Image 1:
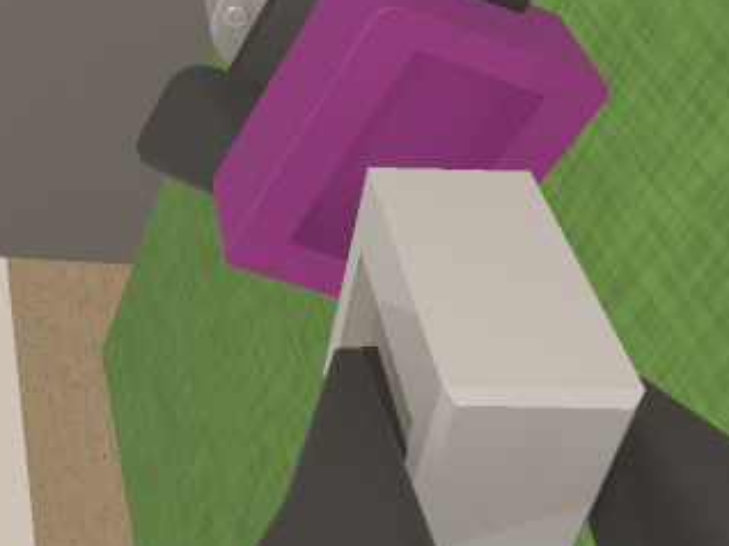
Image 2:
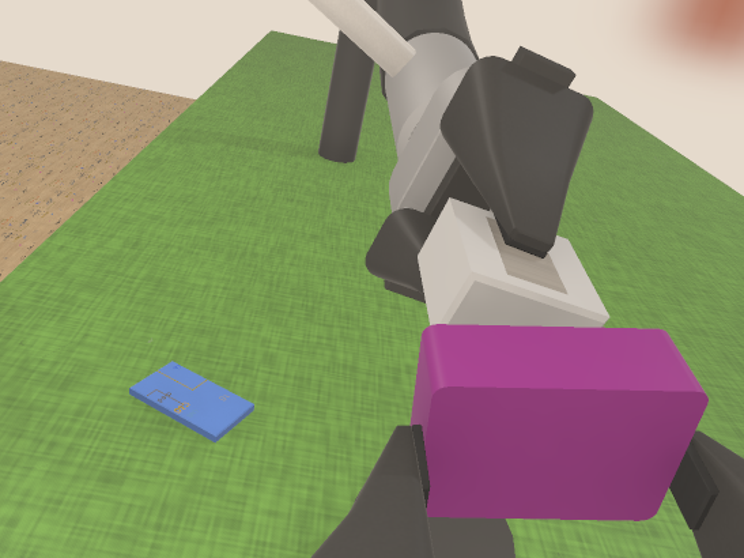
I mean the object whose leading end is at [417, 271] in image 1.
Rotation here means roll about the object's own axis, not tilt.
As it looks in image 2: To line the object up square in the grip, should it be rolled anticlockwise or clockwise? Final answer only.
Clockwise

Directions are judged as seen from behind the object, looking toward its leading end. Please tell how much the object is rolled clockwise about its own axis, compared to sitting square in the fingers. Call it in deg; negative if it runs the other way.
+2

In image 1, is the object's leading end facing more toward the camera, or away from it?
Away

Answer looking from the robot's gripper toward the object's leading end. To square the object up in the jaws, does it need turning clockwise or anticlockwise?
Anticlockwise
